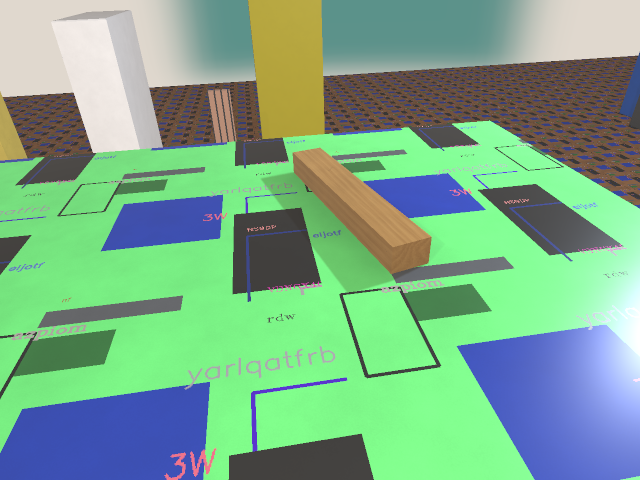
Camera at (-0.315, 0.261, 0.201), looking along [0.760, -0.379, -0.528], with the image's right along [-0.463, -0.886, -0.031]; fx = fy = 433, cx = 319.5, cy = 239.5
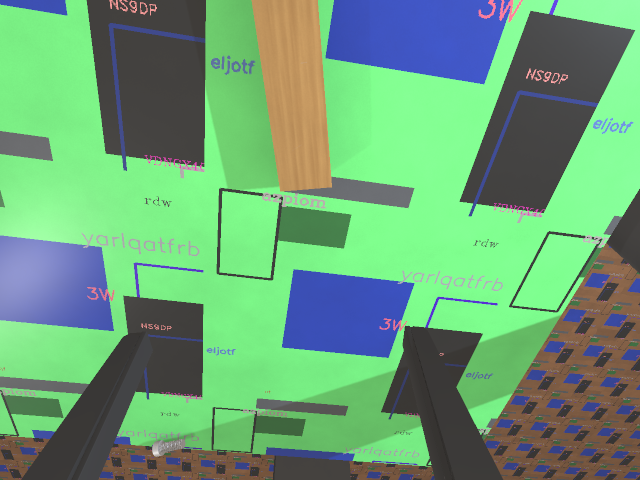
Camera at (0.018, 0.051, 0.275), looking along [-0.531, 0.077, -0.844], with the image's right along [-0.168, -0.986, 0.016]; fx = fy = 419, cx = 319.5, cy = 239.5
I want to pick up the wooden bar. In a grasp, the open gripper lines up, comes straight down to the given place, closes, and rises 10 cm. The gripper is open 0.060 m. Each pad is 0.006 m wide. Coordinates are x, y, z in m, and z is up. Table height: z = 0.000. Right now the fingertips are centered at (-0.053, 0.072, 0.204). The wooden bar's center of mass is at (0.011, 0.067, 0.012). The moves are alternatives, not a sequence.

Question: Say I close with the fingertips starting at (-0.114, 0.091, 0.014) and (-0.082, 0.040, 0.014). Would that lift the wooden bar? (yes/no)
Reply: no

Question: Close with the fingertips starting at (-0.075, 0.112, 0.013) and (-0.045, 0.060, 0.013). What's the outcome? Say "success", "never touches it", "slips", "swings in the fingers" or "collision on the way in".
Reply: collision on the way in

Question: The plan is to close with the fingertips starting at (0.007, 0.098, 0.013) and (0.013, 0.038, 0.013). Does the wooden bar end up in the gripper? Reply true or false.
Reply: true

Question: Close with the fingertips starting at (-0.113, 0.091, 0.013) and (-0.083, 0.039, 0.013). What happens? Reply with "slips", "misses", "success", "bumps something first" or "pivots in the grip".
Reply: slips
